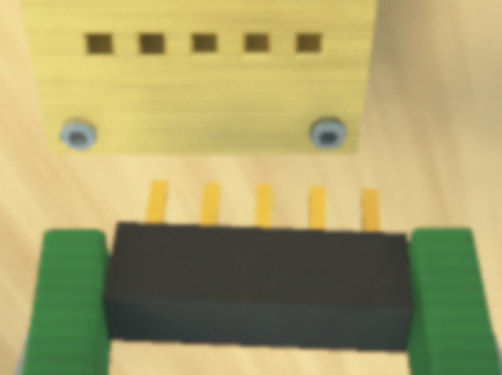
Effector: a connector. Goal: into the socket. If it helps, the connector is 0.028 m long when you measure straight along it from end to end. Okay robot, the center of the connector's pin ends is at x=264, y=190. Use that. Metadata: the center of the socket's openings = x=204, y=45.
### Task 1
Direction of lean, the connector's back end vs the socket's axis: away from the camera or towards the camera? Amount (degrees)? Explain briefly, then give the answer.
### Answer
If it were straight, the connector would be seen about 46° from end-on
It's seen about 42° from end-on
Its back end leans 46 - 42 = 4° towards the camera, so its leading end points away from the camera
=> Towards, 4°

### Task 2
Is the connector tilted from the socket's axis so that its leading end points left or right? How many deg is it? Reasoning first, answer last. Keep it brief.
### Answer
Leading end at x=264, y=190
20 mm back along its center line: x=259, y=285
If it were straight, that would be at x=267, y=292
The difference has a component of 9.0 px left
At about 7.14 px/mm, that's 9.0 / 7.14 = 1.3 mm
Its back end leans asin(1.3 / 20) = 4° that way, so its leading end points right
=> Right, 4°

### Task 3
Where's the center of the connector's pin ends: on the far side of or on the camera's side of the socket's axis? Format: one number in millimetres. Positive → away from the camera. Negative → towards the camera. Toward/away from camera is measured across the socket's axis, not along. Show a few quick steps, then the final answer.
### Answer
Leading end at x=264, y=190, socket at x=204, y=45
Gap along the axis ≈ 17.5 mm
Pushed straight in, it lands at x=261, y=113
Its miss has a component of 67.9 px away from the camera
Scale that way ≈ 4.99 px/mm
Offset = 67.9 / 4.99 = 13.6 mm
=> 13.6

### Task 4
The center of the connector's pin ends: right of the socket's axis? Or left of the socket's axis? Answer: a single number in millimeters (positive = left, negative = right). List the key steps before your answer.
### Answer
Leading end at x=264, y=190, socket at x=204, y=45
Gap along the axis ≈ 17.5 mm
Pushed straight in, it lands at x=261, y=113
Its miss has a component of 56.5 px right
Scale that way ≈ 6.33 px/mm
Offset = 56.5 / 6.33 = 8.9 mm
=> -8.9
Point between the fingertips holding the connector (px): x=258, y=263
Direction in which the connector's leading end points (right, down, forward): [0.04, -0.74, 0.67]
